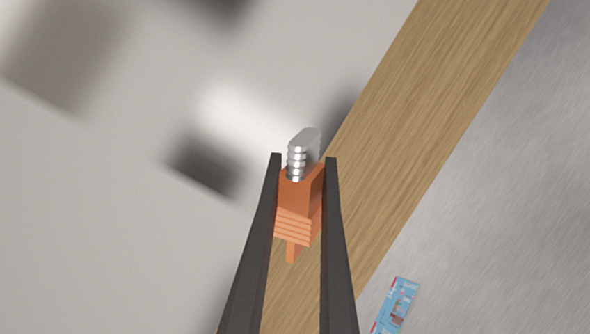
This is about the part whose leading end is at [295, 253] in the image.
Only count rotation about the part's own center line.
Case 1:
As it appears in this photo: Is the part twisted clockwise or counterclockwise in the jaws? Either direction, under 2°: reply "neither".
clockwise
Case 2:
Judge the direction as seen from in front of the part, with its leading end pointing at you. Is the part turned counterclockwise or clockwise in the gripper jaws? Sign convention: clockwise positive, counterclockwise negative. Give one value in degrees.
-20
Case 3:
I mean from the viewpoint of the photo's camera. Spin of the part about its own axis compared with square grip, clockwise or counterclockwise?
clockwise
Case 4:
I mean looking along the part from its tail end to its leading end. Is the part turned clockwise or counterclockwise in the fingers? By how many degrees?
clockwise, 20°
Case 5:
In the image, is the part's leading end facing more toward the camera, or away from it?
away
